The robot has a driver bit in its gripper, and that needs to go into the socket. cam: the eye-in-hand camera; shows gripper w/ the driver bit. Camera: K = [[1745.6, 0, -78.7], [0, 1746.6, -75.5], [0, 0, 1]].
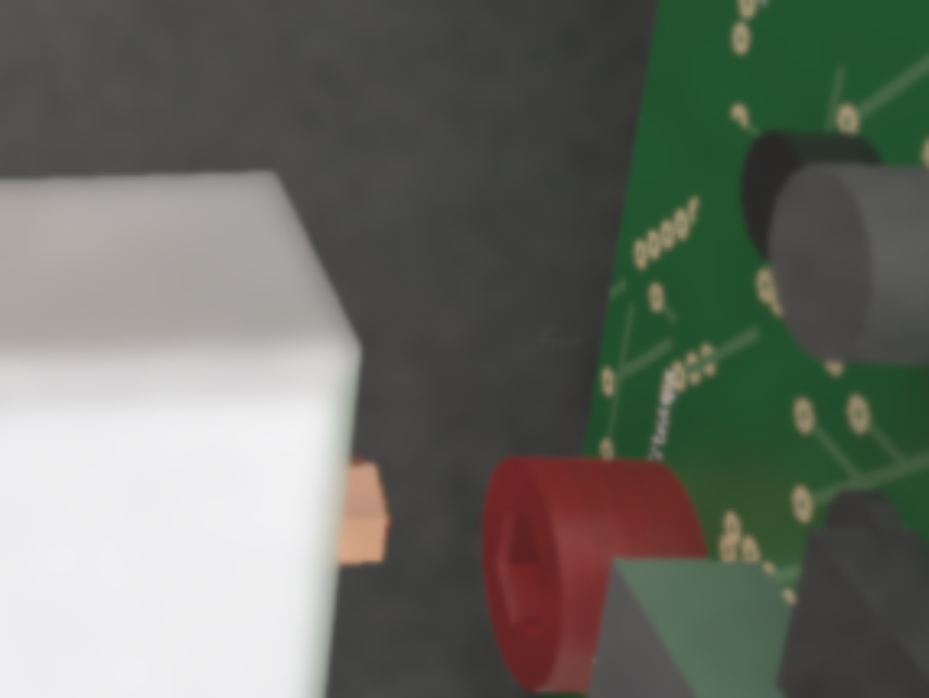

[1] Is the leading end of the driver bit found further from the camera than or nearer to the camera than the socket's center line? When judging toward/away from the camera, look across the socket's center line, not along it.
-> Nearer

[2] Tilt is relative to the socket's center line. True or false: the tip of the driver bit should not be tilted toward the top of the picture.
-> True

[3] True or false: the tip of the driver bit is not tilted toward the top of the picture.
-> False

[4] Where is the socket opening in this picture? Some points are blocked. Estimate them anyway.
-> [519, 571]

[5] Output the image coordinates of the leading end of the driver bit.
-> [376, 507]

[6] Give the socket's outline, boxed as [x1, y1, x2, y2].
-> [500, 518, 539, 626]

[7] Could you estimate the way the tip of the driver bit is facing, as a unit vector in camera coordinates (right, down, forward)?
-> [1.00, -0.02, 0.05]

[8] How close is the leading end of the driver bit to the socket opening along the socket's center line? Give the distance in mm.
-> 8 mm

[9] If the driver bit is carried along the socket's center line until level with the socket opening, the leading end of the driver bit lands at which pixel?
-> [526, 510]
